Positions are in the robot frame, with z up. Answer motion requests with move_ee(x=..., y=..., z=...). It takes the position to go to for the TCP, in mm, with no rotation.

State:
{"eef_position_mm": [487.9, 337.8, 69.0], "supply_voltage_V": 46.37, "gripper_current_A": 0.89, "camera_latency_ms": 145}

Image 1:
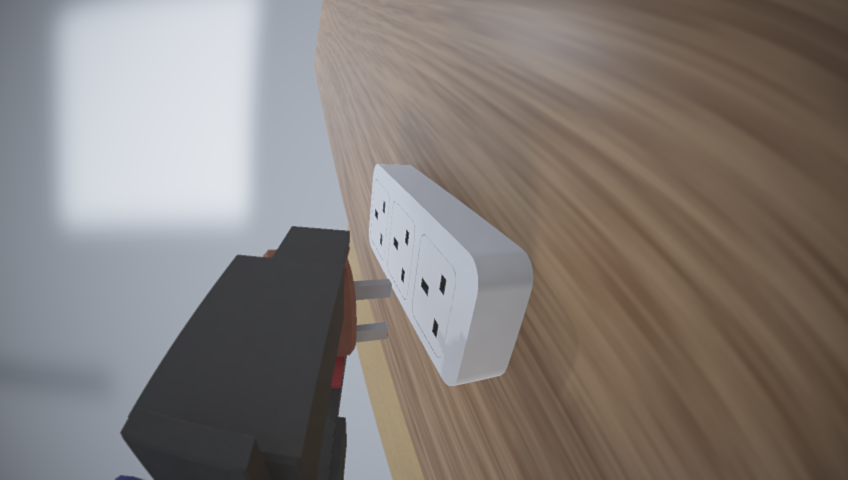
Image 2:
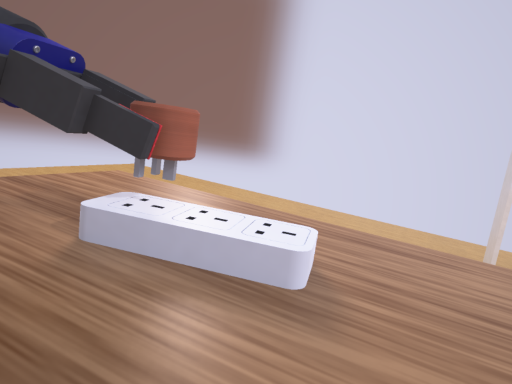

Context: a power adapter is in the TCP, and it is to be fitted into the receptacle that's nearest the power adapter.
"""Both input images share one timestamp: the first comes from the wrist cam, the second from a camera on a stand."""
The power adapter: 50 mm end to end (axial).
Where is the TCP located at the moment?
[487.9, 337.8, 69.0]
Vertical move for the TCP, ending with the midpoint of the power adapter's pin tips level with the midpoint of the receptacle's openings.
move_ee(x=487.9, y=337.8, z=49.0)
